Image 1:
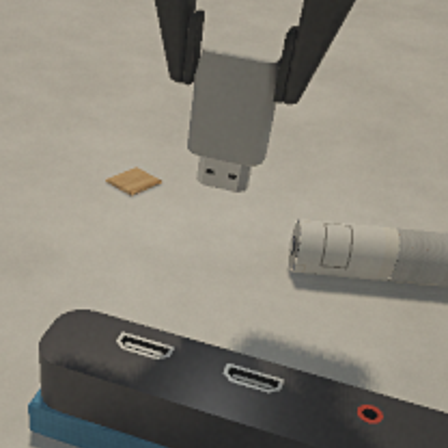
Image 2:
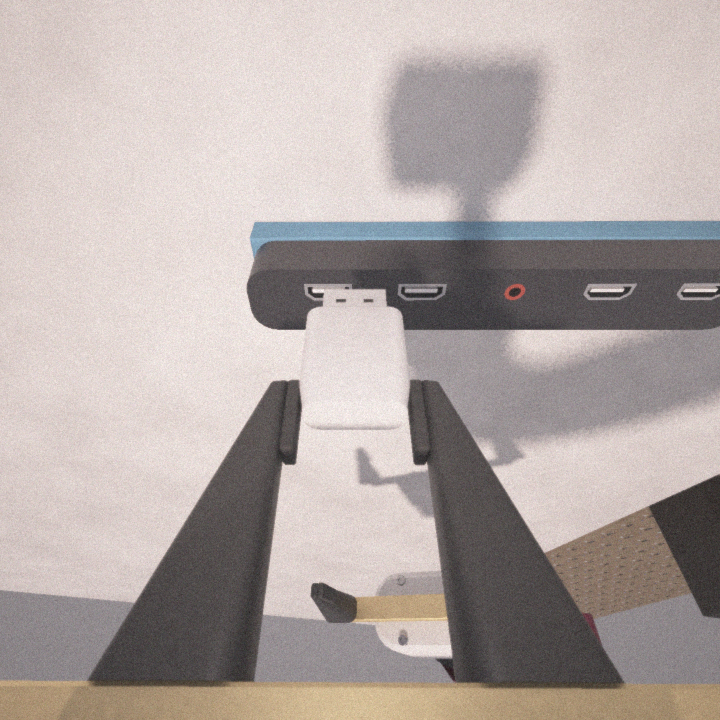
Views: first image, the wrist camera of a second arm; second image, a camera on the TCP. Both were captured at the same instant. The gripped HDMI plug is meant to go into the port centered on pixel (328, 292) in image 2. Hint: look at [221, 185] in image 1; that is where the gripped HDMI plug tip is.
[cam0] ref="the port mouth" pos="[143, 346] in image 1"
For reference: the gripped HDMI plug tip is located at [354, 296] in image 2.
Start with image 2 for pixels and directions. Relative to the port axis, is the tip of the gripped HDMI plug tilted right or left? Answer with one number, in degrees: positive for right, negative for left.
0
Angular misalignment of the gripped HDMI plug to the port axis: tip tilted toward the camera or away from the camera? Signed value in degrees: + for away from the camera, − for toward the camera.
0
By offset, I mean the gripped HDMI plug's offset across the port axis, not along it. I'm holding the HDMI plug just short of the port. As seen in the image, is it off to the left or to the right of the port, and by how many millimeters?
To the right, 7.3 mm
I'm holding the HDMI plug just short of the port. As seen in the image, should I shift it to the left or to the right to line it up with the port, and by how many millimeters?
To the left, 7.3 mm
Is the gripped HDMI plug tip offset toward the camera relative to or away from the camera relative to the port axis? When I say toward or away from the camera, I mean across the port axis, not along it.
toward
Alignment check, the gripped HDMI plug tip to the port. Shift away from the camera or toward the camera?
away
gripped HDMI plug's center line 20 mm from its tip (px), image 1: [232, 111]
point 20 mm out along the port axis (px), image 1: [148, 289]
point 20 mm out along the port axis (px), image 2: [325, 331]
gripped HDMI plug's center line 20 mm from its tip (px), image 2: [354, 358]
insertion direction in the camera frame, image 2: [0.00, -0.74, 0.67]
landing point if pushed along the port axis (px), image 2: [354, 215]
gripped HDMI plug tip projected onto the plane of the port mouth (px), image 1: [203, 301]
